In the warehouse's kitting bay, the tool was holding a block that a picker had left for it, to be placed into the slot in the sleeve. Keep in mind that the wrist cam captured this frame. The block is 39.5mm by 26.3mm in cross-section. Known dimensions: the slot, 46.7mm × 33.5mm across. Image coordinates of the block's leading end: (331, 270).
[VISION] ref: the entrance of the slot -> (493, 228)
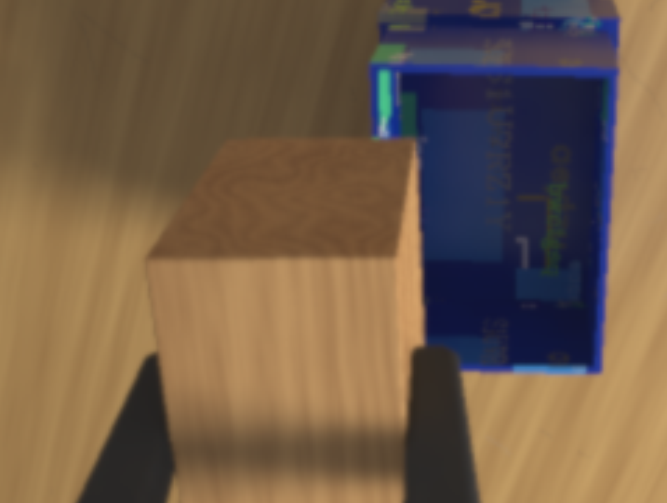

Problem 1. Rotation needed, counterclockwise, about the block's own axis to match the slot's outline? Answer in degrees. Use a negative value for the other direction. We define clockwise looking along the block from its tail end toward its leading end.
-1.0
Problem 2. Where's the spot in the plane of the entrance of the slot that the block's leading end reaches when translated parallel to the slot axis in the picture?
(340, 247)
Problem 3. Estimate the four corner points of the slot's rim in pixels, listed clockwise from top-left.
(378, 71), (610, 76), (594, 367), (388, 363)
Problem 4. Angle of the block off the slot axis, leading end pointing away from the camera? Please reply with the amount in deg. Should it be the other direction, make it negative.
1.1
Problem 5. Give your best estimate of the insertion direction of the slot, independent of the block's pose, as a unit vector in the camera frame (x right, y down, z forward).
[0.00, -0.47, 0.89]
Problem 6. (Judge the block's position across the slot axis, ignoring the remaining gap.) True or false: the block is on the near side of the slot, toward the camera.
False
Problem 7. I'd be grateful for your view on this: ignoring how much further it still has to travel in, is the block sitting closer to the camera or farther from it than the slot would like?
farther
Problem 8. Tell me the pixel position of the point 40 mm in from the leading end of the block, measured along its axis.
(297, 389)
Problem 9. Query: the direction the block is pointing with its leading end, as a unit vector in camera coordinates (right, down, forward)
[-0.04, -0.46, 0.89]
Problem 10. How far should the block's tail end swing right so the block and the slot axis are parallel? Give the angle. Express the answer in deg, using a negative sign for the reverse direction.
-2.3
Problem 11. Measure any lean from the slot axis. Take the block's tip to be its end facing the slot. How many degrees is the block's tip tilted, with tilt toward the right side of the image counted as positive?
-2.3°
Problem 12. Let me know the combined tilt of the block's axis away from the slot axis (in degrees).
2.6 deg
